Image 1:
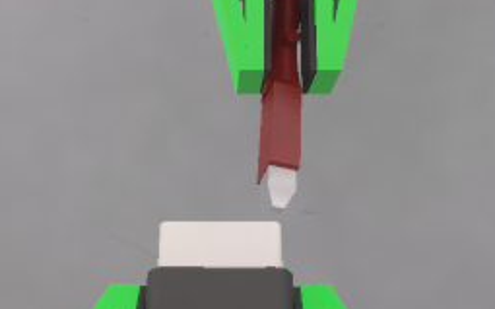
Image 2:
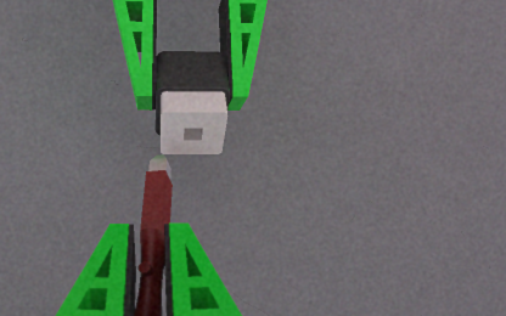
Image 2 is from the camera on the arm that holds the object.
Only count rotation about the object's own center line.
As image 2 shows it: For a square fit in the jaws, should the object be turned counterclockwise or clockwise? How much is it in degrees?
clockwise, 15°
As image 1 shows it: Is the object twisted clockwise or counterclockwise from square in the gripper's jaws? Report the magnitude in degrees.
clockwise, 15°
